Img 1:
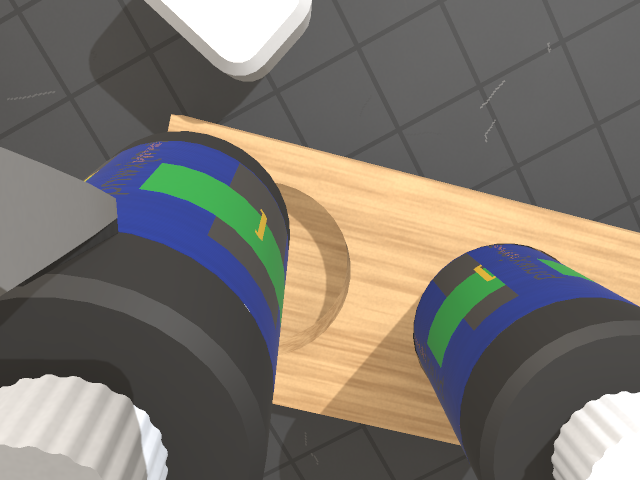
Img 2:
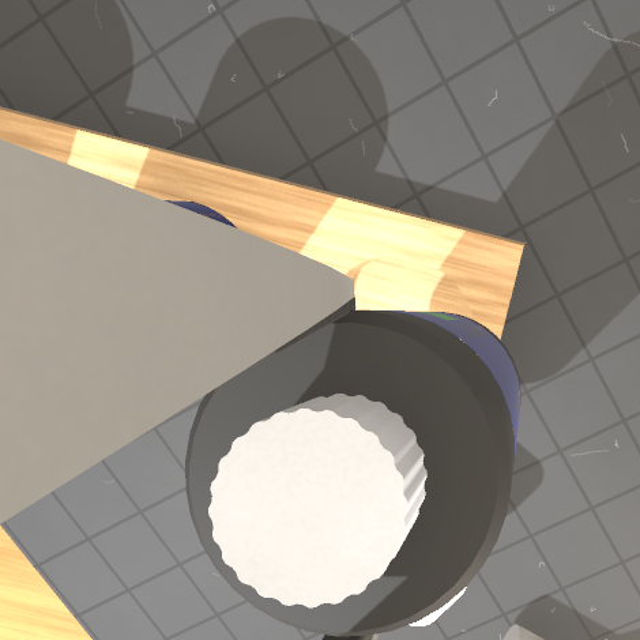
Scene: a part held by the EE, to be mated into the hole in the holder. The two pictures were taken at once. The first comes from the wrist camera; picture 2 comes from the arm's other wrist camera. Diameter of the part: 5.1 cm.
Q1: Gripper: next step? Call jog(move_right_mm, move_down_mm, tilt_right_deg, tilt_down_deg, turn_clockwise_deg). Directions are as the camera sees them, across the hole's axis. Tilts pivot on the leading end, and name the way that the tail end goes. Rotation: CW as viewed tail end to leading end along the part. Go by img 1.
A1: jog(16.3, 15.5, 1, -11, 0)
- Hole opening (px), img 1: (260, 271)
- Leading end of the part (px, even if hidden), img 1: (191, 227)
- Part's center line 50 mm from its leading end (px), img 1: (135, 331)
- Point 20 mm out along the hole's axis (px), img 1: (254, 291)
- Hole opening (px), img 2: (398, 333)
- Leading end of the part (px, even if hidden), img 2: (439, 393)
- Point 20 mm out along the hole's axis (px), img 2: (379, 349)
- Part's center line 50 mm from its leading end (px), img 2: (396, 430)
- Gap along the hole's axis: 14.6 mm
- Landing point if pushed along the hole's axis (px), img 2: (448, 378)
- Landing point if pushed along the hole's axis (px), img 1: (200, 218)
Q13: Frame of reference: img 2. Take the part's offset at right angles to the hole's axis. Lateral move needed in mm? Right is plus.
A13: -16.3 mm
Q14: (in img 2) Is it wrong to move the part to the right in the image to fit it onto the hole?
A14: Yes
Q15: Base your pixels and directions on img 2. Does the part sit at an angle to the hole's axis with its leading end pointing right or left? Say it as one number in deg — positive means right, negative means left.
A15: -1.2
